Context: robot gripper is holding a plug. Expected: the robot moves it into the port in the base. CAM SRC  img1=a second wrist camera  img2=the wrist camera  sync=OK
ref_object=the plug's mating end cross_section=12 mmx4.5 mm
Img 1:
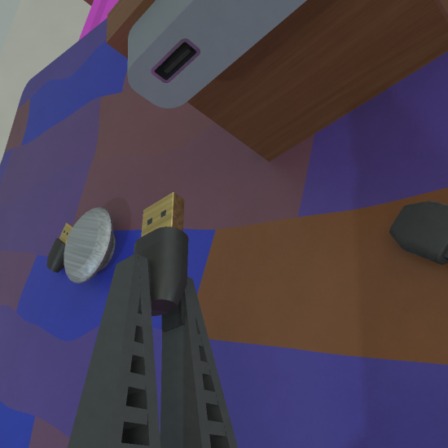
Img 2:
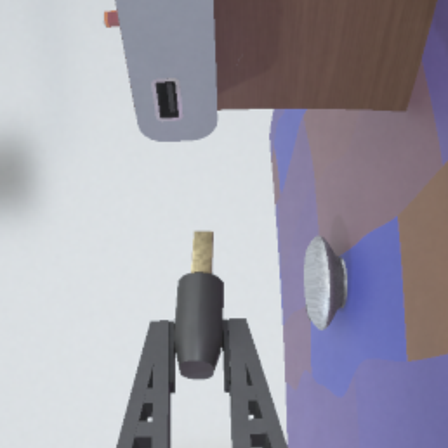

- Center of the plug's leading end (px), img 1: (163, 204)
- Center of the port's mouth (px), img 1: (175, 61)
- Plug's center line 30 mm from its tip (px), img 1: (157, 301)
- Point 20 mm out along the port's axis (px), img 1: (177, 114)
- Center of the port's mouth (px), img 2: (167, 100)
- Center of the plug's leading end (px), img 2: (203, 245)
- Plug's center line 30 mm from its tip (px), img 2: (196, 362)
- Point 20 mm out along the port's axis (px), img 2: (166, 152)
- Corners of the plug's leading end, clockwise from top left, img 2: (193, 229), (213, 230), (213, 259), (194, 258)
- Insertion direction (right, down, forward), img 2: [-0.01, -0.91, 0.42]
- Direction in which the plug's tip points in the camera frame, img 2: [0.06, -0.92, 0.39]
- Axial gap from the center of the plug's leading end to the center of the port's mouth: 37.2 mm
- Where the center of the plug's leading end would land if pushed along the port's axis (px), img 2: (199, 137)
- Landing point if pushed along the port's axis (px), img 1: (160, 105)
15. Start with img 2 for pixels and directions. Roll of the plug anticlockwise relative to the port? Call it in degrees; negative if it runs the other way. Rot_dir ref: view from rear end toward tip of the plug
-2.0
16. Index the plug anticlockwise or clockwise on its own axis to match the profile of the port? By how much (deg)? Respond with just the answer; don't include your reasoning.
Anticlockwise, 2.0 deg
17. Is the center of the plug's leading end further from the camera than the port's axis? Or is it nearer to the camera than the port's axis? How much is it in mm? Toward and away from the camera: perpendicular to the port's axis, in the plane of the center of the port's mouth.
Further, 13.7 mm
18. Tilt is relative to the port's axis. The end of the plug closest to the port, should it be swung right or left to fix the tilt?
It should be swung left.
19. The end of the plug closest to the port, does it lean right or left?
It leans right.
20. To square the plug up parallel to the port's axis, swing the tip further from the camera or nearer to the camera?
Further
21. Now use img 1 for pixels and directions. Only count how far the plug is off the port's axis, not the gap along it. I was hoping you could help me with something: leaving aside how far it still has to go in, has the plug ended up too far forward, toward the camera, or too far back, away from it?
back
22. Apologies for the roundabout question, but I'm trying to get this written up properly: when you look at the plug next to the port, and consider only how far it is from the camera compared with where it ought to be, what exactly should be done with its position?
Move it closer to the camera
